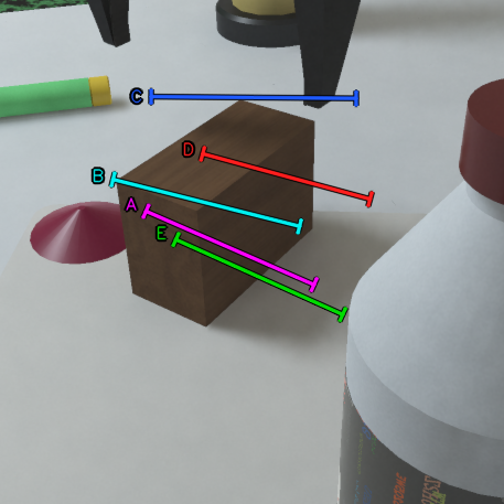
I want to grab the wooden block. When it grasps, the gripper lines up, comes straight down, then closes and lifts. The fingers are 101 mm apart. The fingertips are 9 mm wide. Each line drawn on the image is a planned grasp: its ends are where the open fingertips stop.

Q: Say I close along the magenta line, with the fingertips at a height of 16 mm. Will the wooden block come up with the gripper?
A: Yes.
